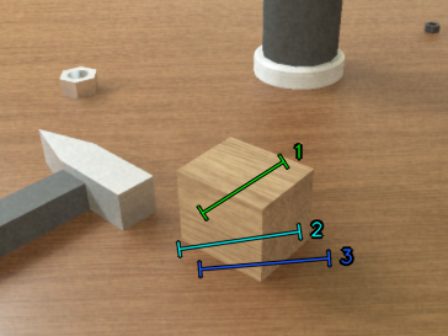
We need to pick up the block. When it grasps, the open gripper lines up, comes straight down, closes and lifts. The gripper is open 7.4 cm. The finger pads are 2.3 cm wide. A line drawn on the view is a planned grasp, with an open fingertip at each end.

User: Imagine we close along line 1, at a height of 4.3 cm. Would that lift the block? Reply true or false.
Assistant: true
